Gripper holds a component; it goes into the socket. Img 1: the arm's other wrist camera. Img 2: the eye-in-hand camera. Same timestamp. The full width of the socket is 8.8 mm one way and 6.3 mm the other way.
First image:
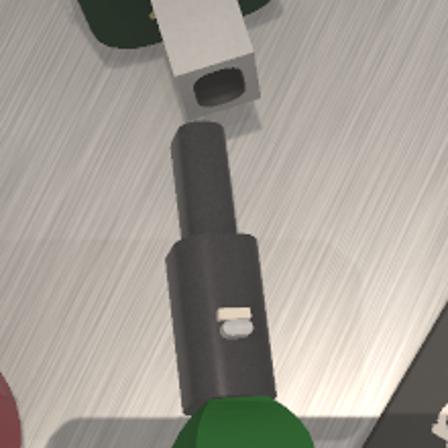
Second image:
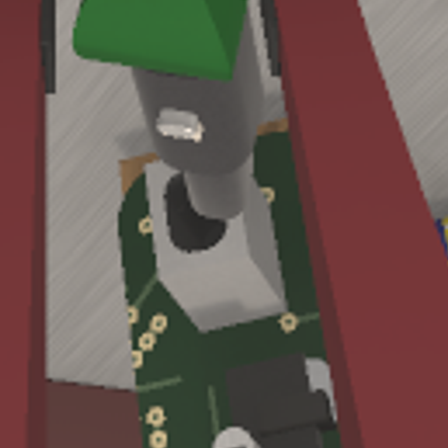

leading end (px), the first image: [196, 135]
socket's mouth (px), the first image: [219, 87]
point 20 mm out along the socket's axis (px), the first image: [268, 240]
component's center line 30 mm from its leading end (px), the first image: [226, 379]
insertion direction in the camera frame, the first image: [-0.30, -0.95, 0.12]
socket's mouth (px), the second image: [195, 209]
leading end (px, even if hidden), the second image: [222, 180]
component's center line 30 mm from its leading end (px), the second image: [188, 30]
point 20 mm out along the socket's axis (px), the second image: [135, 124]
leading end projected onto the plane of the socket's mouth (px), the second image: [236, 200]
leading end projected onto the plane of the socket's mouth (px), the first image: [185, 97]
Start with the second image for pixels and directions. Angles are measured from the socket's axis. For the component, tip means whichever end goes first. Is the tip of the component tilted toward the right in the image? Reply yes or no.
no
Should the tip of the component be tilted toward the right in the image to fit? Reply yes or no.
yes
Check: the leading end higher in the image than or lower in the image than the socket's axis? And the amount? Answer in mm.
0 mm
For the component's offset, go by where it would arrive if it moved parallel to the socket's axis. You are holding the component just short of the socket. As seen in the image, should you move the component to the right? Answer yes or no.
No
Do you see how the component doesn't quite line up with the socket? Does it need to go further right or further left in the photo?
It needs to go further left.
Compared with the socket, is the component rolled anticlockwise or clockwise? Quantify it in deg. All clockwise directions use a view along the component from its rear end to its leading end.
clockwise, 20°
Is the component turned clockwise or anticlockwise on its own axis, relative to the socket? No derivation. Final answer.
clockwise
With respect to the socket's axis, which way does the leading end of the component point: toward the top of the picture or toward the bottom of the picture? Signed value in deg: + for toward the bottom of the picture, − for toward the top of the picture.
1
